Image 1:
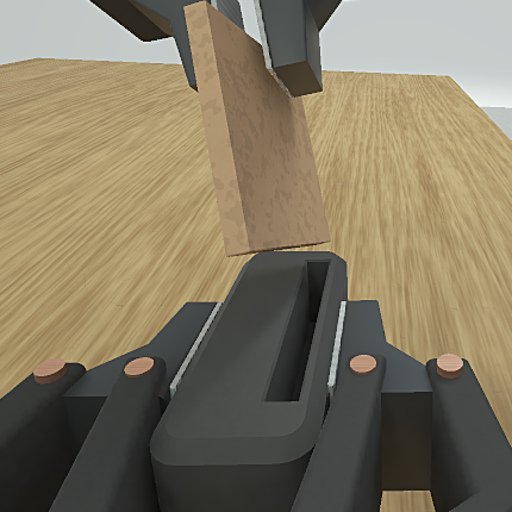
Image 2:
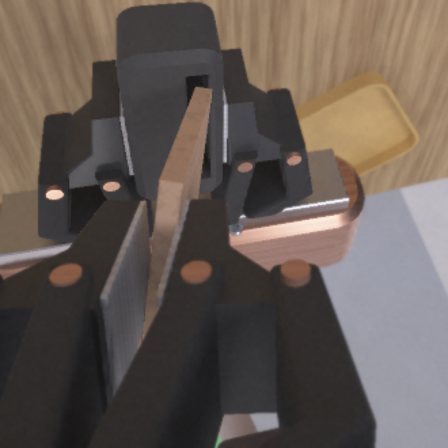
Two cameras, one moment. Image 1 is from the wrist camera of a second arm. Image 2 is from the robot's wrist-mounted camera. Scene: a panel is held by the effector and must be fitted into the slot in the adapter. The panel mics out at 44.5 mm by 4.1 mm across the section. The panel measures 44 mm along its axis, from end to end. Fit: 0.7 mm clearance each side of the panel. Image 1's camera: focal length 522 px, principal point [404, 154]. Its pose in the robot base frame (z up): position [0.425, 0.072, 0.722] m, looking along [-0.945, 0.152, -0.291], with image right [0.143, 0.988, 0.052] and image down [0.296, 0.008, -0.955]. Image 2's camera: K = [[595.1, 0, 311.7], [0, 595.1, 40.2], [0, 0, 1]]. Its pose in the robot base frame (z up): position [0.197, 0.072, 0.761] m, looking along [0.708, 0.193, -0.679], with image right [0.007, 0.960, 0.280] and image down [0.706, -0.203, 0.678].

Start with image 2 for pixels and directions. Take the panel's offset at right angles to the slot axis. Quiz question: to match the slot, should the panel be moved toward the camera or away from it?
Away from it

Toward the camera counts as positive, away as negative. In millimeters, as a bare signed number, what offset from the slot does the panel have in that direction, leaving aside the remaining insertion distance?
3.7

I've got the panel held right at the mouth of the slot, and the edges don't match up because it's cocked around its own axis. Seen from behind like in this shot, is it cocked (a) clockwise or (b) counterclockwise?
a

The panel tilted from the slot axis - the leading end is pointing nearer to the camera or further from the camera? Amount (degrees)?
Further, 27 degrees

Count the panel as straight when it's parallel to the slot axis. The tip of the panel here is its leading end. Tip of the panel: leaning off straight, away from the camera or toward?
Away

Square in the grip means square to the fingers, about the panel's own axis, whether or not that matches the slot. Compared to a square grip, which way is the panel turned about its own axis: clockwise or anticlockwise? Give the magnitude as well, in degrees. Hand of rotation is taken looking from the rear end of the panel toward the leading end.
Clockwise, 10 degrees
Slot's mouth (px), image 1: [303, 315]
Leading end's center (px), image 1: [289, 247]
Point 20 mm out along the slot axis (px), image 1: [298, 225]
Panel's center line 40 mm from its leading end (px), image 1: [254, 63]
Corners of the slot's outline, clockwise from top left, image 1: [307, 260], [329, 260], [298, 399], [264, 399]
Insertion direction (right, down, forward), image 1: [-0.01, 0.96, 0.30]
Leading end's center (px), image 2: [193, 168]
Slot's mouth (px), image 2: [199, 133]
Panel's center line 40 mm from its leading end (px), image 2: [162, 273]
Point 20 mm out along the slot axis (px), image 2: [208, 196]
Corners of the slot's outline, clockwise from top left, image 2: [186, 77], [208, 75], [210, 179], [192, 181]
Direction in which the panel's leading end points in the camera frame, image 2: [-0.04, -0.30, 0.95]
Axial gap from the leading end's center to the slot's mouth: 13.4 mm
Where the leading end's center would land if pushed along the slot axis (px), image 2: [188, 126]
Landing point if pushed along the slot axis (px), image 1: [293, 305]

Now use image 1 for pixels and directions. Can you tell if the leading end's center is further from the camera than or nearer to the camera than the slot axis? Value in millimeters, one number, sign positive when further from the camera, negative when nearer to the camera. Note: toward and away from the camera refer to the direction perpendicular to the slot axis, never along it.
4.0
